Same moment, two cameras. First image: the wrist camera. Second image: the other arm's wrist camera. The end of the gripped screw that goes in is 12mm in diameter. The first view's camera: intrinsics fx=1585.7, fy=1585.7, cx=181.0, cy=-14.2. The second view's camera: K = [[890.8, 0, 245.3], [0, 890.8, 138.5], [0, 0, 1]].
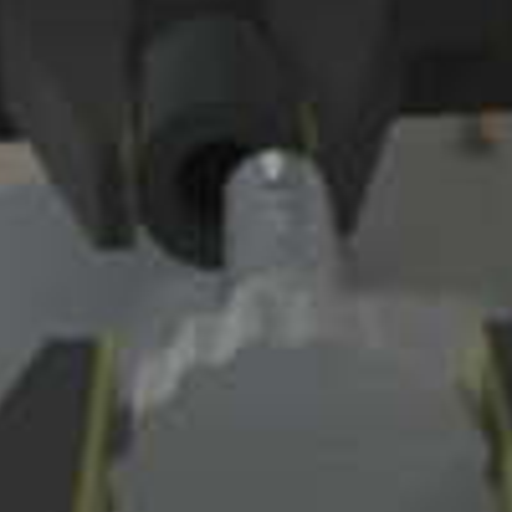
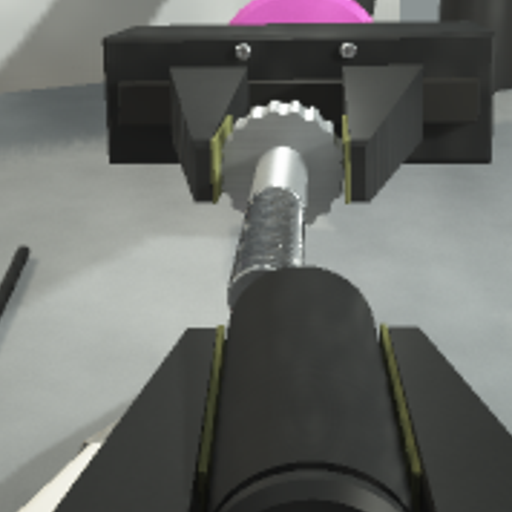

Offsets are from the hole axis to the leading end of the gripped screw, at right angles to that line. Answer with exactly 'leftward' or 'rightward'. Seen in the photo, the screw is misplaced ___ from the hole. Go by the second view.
leftward
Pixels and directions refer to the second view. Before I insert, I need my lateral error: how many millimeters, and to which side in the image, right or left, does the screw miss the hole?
6 mm, left
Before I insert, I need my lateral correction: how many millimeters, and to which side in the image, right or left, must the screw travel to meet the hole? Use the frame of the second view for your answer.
6 mm, right
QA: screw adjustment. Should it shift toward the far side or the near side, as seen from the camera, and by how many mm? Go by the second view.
Far side, 1 mm
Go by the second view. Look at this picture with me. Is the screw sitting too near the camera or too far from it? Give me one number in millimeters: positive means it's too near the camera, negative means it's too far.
+1 mm
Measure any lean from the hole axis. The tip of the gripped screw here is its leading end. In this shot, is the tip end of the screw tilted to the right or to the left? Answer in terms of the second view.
It's tilted to the left.
